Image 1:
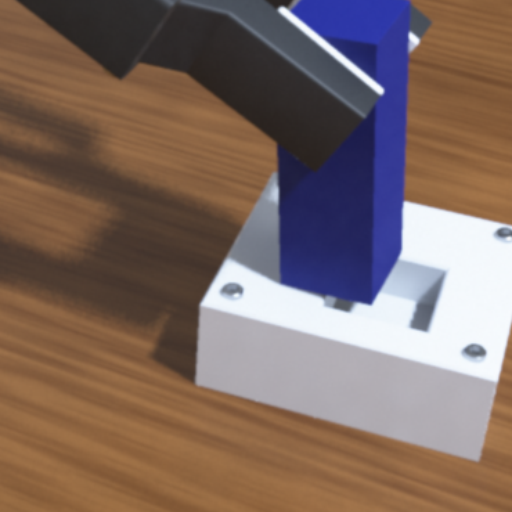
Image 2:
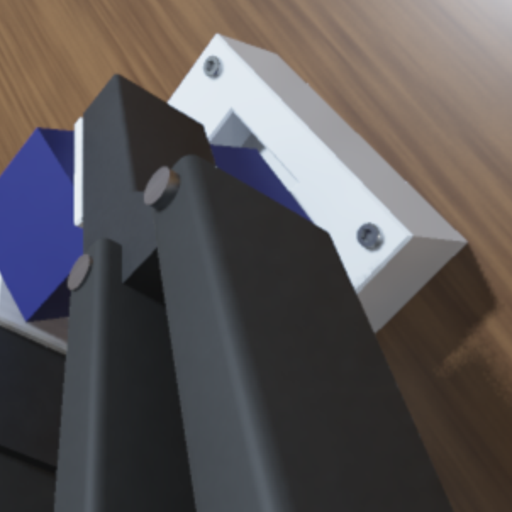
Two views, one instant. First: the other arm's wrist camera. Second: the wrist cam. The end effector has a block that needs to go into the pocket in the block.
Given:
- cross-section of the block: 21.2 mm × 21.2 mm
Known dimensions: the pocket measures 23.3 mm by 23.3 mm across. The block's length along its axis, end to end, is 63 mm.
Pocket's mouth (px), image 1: [385, 285]
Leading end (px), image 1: [342, 268]
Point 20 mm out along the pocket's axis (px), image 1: [397, 212]
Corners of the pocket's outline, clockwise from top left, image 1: [347, 244], [447, 267], [427, 331], [321, 304]
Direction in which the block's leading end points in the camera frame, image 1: [0.04, 0.86, 0.50]
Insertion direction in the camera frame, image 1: [-0.06, 0.84, 0.53]
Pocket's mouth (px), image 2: [229, 185]
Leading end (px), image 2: [252, 220]
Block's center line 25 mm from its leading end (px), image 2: [179, 222]
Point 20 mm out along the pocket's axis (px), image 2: [168, 176]
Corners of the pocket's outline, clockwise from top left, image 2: [231, 110], [295, 182], [228, 262], [172, 189]
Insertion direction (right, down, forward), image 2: [0.73, 0.09, 0.68]
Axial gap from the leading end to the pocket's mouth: 1 mm
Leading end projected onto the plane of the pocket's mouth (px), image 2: [255, 221]
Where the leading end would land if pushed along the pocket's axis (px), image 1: [341, 273]
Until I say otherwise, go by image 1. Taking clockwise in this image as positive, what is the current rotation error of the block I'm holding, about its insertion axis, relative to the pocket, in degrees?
+6°
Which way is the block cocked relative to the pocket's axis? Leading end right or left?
Right
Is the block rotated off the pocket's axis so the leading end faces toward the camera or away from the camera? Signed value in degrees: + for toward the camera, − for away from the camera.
1
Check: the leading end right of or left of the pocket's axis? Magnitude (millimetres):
10 mm left
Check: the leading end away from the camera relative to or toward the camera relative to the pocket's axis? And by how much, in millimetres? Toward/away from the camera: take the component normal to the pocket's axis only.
2 mm away
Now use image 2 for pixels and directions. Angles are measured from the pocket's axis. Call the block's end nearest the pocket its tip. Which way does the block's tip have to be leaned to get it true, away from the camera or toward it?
Toward
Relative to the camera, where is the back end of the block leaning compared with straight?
Toward the camera
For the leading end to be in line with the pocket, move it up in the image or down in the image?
Up
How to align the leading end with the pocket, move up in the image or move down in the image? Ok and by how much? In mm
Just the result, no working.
7 mm up
